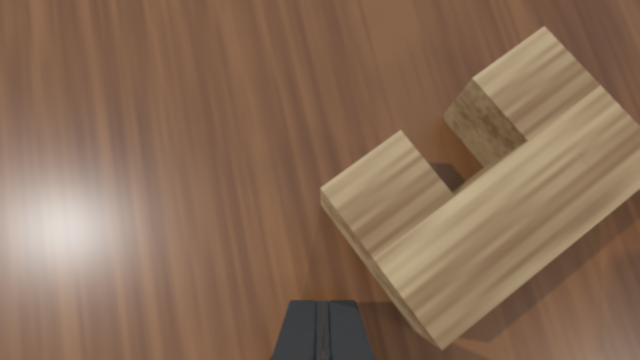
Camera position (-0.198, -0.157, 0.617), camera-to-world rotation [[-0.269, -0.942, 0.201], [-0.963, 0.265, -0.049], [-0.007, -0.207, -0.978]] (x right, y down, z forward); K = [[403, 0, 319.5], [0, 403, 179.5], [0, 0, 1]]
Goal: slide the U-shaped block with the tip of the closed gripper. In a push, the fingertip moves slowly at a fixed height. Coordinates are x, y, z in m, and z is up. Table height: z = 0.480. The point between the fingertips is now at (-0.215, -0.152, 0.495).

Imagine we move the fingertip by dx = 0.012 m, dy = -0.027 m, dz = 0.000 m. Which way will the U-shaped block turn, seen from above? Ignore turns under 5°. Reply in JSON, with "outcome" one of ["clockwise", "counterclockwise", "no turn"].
{"outcome": "no turn"}
